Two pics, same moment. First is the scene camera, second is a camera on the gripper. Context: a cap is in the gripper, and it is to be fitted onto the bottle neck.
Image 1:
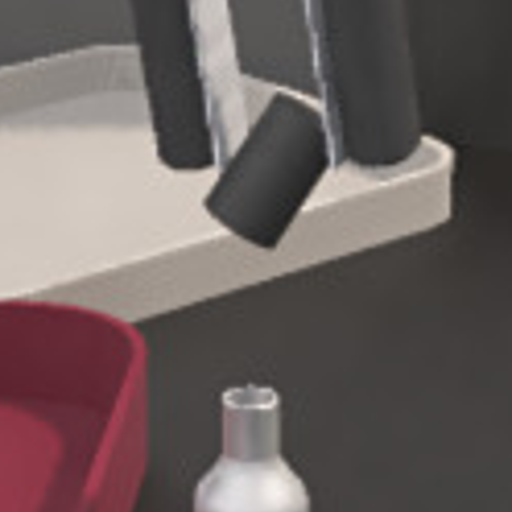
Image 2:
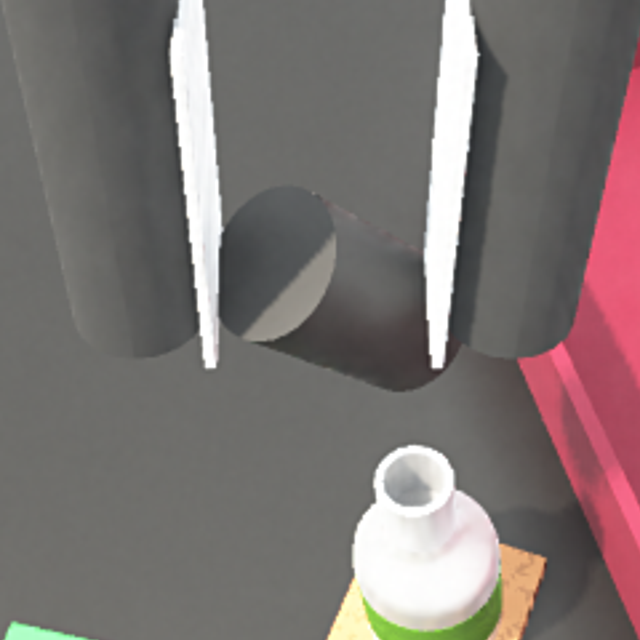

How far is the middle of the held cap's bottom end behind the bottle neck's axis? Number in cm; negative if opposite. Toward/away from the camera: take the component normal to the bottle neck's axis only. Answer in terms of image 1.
0.0

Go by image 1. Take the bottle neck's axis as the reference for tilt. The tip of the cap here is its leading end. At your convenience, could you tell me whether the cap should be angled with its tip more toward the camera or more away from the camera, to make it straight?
Away

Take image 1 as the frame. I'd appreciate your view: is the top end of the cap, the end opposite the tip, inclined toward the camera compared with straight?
No

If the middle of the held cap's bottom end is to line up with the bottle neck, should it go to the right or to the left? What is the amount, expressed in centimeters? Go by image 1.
0.2 cm right

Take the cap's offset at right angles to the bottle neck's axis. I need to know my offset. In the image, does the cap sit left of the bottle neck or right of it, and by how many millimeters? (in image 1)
Left of it, 2 mm

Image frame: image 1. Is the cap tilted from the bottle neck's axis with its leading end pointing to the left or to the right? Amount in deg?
33° left

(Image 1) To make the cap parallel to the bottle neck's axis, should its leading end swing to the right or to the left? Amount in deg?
33° right

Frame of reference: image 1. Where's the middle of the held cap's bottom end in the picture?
(238, 225)

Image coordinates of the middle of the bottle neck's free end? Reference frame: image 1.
(250, 397)

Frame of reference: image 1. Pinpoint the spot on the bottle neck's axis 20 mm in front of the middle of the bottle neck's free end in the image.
(250, 294)

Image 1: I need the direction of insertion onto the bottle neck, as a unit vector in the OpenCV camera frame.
[-0.01, 0.95, 0.31]

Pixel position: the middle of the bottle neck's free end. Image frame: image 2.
(413, 479)

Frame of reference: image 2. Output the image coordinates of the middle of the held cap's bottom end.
(408, 323)

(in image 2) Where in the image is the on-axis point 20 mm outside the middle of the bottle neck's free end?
(400, 395)

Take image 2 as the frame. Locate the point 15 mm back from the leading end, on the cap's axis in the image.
(326, 287)

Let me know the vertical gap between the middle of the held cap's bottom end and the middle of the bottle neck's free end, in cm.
3.3

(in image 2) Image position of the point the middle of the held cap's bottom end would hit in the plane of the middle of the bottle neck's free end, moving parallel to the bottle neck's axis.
(429, 474)

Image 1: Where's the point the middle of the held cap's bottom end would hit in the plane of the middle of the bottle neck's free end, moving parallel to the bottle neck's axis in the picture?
(238, 397)
